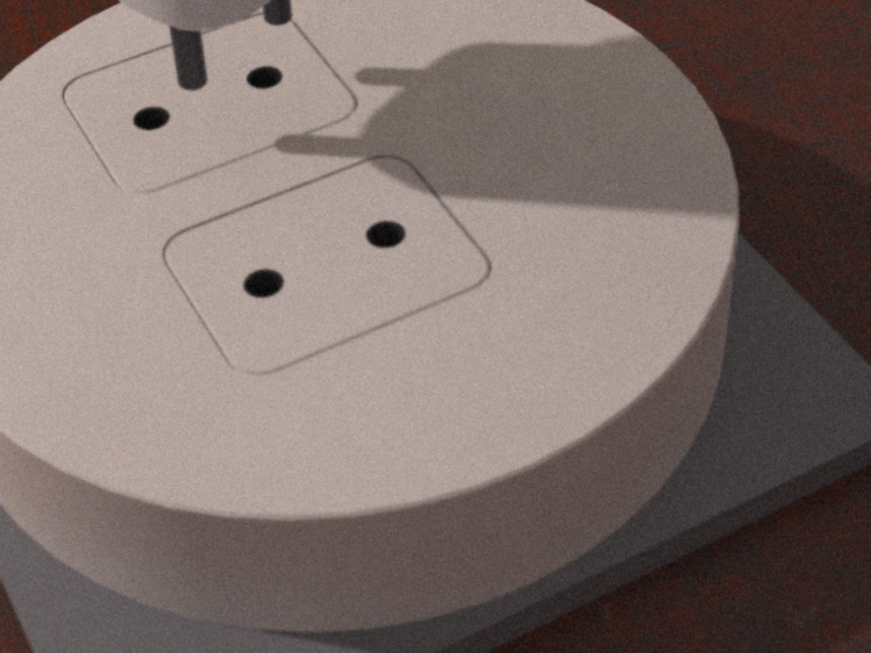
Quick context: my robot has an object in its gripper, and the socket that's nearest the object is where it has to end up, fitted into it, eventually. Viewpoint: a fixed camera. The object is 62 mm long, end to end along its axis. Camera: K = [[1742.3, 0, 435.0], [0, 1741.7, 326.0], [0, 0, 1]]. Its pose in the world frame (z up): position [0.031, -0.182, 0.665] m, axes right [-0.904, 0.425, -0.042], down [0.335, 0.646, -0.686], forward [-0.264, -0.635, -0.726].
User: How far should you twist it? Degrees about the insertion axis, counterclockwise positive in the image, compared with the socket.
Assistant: -24.3
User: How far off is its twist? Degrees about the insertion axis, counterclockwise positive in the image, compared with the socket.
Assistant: +24.3
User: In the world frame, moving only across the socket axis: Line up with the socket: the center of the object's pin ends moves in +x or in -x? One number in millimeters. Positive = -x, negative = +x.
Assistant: -4.4
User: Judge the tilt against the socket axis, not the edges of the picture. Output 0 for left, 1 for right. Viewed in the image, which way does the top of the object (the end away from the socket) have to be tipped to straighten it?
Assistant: 0
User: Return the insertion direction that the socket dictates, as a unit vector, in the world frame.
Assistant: [0.00, 0.00, -1.00]
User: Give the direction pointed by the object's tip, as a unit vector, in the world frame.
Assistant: [0.02, -0.02, -1.00]
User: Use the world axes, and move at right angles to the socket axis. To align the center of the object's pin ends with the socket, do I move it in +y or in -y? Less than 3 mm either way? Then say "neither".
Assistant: -y
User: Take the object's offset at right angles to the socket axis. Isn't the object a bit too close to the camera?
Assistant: Yes
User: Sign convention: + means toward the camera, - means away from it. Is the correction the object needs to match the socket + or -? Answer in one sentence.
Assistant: The correction is -.
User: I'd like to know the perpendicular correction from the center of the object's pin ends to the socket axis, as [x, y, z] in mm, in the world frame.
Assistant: [4.4, -4.4, 0.0]
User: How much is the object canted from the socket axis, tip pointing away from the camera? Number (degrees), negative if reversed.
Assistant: 0.9
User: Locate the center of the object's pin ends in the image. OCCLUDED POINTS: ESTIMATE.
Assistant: x=236, y=50
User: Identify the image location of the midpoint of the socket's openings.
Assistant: x=208, y=97
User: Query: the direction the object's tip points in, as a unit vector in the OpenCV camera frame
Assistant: [0.01, 0.68, 0.73]
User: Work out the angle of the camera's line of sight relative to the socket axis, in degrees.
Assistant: 51.7°
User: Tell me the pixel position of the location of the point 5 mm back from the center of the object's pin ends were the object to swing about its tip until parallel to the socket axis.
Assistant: x=232, y=23
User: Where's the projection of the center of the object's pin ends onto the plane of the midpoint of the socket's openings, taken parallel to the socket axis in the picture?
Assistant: x=245, y=105
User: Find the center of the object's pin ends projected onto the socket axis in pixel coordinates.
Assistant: x=199, y=43
